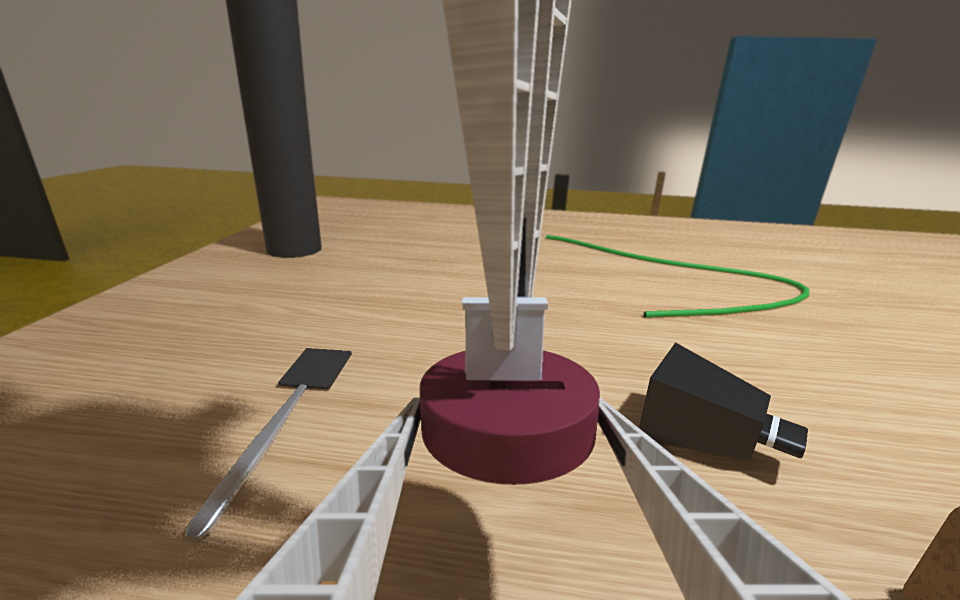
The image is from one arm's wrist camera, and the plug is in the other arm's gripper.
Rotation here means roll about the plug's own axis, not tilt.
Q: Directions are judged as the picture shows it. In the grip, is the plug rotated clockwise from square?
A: No
